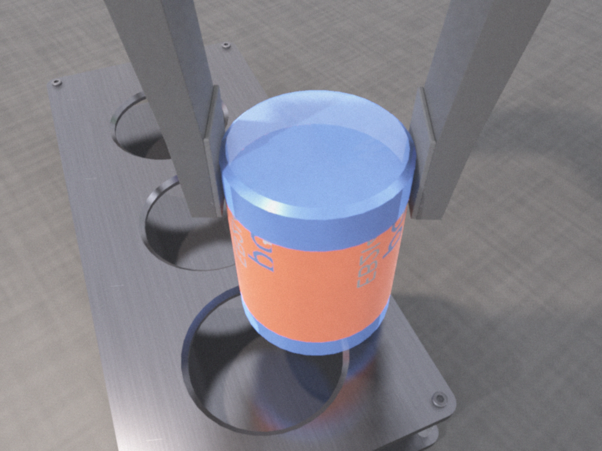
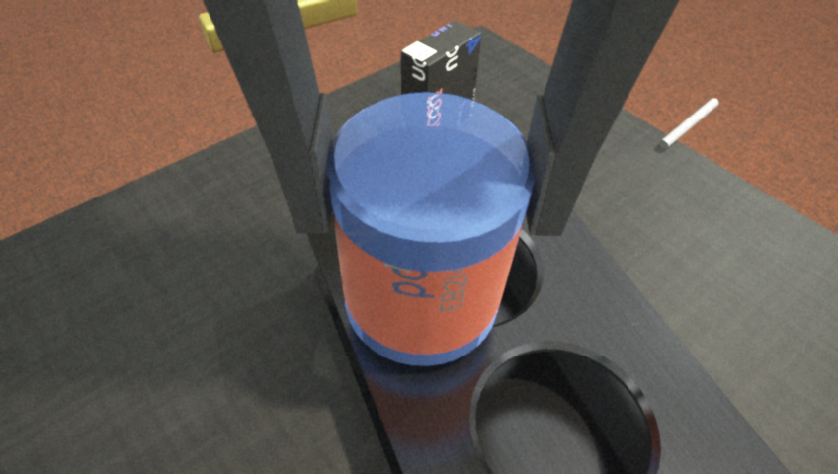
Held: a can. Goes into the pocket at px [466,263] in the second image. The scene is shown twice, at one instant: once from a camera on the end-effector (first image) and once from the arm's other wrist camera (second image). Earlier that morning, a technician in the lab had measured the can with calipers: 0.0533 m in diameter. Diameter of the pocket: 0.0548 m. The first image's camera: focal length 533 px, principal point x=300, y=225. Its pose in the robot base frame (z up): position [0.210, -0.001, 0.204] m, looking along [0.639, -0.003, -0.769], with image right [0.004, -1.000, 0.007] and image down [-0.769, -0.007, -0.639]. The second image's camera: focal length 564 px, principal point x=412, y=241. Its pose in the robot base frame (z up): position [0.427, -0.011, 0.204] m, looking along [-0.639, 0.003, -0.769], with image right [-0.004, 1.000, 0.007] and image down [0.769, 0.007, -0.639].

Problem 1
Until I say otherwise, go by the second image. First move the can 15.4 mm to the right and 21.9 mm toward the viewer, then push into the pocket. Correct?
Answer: Not yet. That move goes the wrong way. Tilt the can's back end 2° away from the viewer, pivoting on its bottom. Move the can 15.4 mm to the right and 21.9 mm away from the viewer. Then slide it straight in.
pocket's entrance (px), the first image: x=265, y=350
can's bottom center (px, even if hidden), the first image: x=315, y=292
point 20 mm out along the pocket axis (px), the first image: x=262, y=322
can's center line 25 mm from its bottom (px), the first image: x=315, y=248
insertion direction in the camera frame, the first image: [-0.01, 0.64, 0.77]
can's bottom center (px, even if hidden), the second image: x=421, y=298
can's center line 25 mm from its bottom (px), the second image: x=424, y=256
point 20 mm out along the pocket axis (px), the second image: x=470, y=229
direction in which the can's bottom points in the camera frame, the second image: [-0.03, 0.60, 0.80]
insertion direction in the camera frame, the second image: [-0.01, 0.64, 0.77]
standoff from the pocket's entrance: 6.1 mm
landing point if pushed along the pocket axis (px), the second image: x=421, y=307
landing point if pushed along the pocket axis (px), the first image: x=314, y=301
